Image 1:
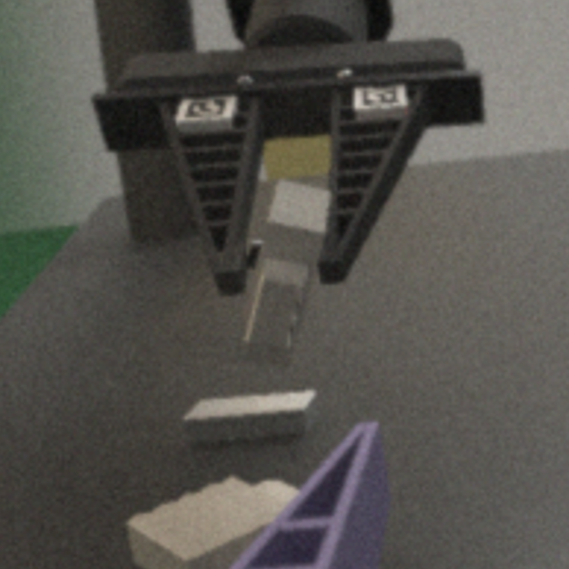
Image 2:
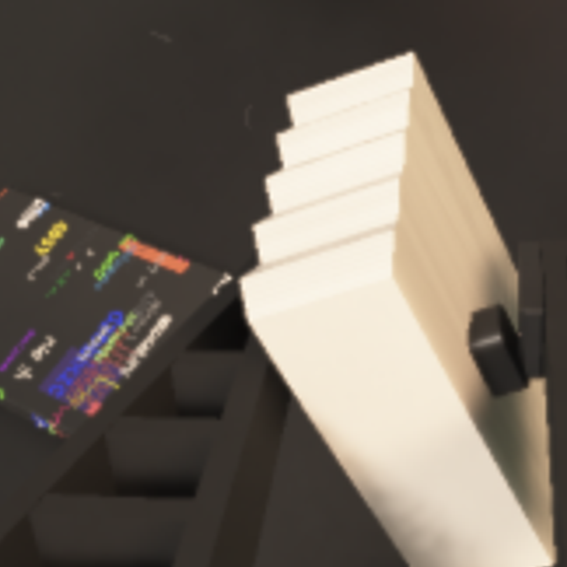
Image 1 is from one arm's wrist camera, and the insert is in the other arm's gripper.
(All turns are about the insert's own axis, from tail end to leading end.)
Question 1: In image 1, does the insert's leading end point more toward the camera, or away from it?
Toward

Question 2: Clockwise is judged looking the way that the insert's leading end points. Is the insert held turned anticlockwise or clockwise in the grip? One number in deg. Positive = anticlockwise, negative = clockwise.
21
